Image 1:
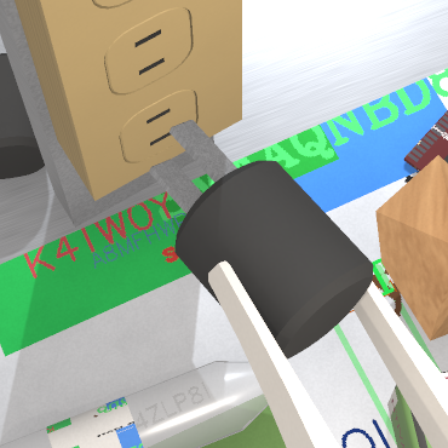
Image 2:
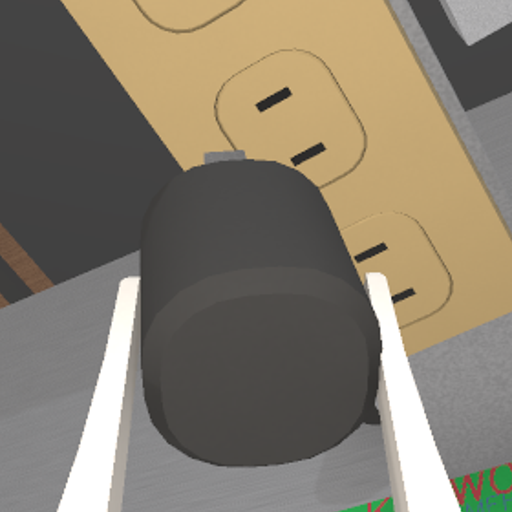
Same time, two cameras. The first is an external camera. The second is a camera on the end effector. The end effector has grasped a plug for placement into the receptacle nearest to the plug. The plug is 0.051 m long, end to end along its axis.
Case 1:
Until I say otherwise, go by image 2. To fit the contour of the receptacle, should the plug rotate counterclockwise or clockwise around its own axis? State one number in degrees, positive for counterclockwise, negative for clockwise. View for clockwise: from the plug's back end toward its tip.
30.1
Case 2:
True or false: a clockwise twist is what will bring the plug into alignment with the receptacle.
False
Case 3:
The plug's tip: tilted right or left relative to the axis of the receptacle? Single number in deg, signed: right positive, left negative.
-6.9
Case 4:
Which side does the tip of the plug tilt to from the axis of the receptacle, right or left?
Left
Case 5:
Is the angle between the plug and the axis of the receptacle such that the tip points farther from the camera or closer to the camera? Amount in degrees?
Farther, 4.3 degrees
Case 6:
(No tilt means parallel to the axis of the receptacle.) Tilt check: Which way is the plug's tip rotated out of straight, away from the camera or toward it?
The tip is rotated 4.3° away from the camera.
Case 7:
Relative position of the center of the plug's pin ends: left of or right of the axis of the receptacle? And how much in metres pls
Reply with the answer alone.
Left, 0.011 m
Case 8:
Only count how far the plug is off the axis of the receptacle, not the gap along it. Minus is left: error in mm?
-11 mm
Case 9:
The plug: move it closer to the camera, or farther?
Farther
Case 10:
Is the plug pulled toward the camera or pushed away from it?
pulled
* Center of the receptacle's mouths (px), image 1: [149, 52]
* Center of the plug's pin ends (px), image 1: [169, 144]
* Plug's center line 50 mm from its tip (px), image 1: [324, 316]
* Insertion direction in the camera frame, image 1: [-0.51, -0.78, 0.38]
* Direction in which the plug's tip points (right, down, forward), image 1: [-0.62, -0.70, 0.35]
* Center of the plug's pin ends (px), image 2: [225, 191]
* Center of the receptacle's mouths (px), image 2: [291, 127]
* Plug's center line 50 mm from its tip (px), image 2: [264, 381]
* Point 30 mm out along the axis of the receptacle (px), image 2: [297, 210]
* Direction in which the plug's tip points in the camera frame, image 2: [-0.08, -0.48, 0.87]
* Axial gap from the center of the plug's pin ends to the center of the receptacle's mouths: 0.025 m
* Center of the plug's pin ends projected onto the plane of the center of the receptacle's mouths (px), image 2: [229, 124]
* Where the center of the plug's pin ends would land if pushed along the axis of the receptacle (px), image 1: [111, 57]
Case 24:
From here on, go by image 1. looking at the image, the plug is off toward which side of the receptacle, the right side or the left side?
the left side
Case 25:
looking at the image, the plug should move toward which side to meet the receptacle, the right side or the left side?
the right side
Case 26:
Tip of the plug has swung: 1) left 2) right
1
